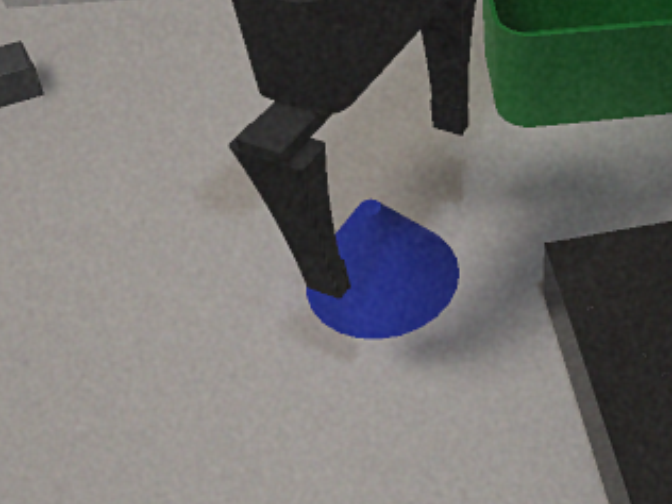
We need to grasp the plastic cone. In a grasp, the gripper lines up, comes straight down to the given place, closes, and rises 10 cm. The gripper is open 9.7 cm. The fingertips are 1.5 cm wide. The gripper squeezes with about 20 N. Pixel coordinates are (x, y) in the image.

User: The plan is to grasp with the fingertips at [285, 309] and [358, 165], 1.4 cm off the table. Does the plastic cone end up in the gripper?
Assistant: No.
